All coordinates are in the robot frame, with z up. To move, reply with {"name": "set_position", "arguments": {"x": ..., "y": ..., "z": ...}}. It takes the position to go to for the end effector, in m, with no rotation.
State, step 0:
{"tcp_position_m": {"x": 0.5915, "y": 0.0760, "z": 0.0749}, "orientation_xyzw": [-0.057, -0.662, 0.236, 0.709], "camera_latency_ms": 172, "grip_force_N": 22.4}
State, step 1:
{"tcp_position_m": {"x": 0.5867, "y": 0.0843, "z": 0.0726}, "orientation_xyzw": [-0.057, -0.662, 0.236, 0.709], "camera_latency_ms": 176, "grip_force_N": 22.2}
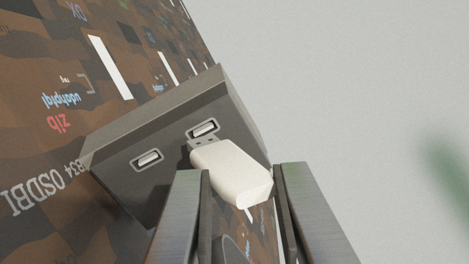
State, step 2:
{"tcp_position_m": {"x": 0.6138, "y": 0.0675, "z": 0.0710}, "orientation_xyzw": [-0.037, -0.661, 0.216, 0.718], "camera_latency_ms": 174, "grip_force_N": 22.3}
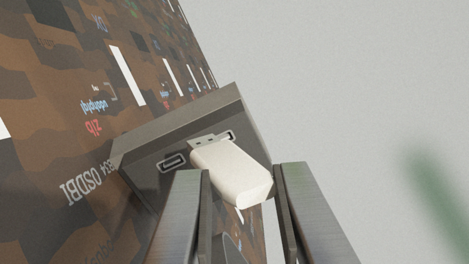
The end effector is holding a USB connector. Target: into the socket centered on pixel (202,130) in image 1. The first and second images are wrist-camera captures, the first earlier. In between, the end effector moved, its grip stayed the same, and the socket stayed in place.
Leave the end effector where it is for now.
{"name": "set_position", "arguments": {"x": 0.6138, "y": 0.0675, "z": 0.0710}}
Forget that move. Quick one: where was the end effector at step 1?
{"x": 0.5867, "y": 0.0843, "z": 0.0726}
